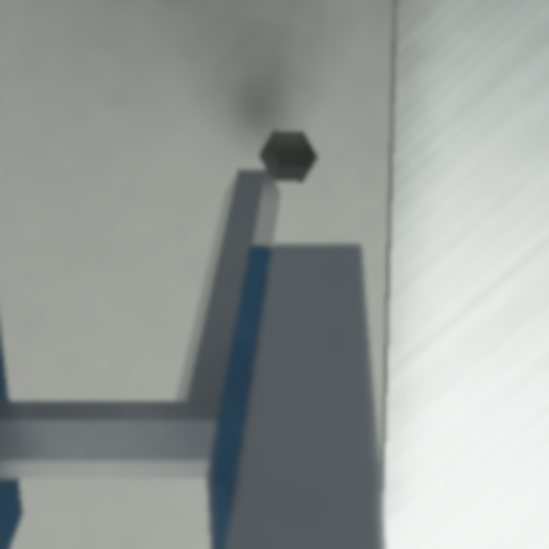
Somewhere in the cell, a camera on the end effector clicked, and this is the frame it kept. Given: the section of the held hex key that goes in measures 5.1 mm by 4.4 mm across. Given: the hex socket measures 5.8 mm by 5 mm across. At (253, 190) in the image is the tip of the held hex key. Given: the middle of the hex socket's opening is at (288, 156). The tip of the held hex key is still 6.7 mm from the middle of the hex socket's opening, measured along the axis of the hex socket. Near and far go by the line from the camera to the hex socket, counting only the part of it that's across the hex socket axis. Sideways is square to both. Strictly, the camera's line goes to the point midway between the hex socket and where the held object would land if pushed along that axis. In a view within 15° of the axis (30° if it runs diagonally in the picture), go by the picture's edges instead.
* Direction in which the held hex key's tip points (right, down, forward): [0.00, -0.43, 0.90]
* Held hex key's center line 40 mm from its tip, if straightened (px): (179, 362)
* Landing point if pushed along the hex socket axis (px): (262, 170)
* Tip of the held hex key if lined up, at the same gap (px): (280, 176)

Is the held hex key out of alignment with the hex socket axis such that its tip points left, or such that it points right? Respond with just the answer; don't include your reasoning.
Left

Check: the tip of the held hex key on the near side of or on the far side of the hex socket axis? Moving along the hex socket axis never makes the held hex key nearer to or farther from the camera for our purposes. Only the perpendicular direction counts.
Far side

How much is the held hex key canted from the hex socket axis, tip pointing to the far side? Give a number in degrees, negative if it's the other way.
-5

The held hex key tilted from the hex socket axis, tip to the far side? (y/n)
No
